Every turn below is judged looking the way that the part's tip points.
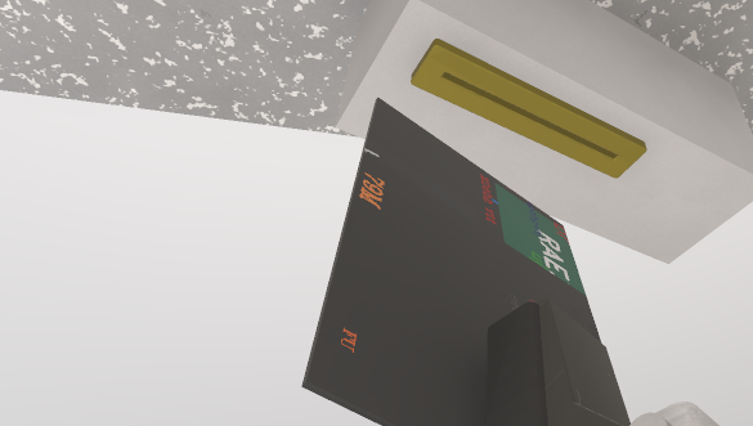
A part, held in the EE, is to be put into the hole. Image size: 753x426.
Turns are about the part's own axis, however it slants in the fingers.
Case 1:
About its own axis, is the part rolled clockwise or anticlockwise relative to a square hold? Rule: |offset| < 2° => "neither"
Anticlockwise
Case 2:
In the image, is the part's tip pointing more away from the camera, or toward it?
Away
